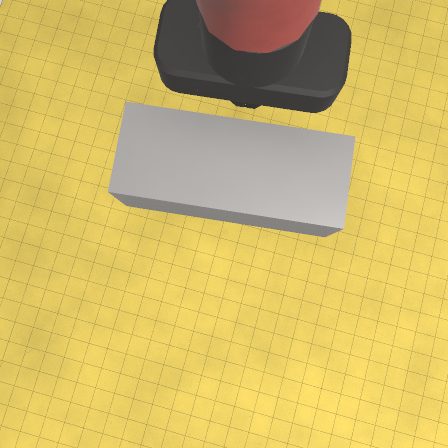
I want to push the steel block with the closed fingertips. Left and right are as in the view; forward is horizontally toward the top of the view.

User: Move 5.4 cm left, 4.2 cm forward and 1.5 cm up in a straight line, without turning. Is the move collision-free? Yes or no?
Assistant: Yes
